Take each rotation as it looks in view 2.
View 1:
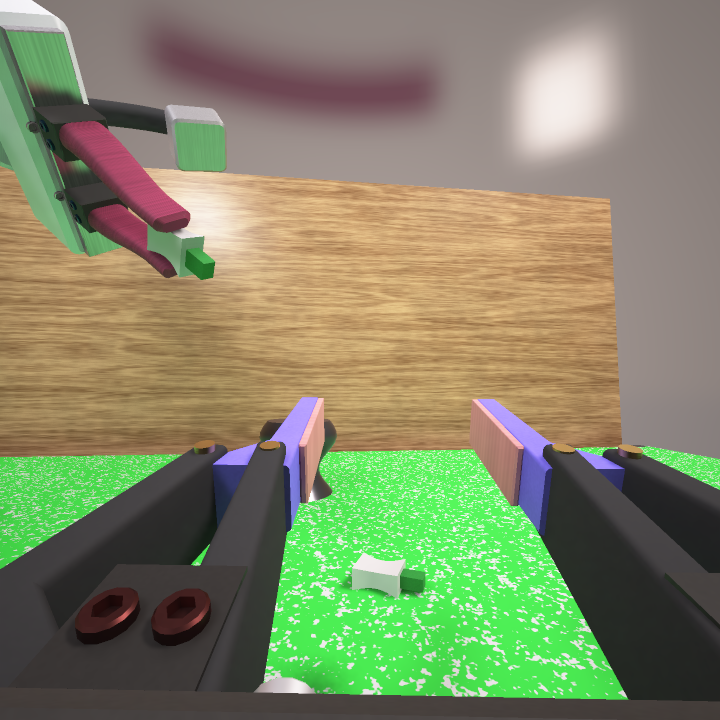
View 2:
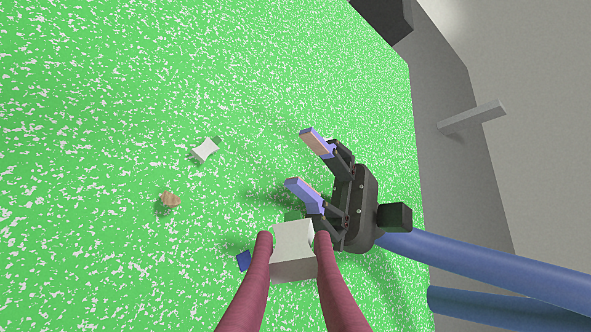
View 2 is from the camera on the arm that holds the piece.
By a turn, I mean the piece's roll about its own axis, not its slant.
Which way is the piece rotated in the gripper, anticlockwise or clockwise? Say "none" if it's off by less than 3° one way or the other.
anticlockwise

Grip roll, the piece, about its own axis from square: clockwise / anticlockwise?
anticlockwise
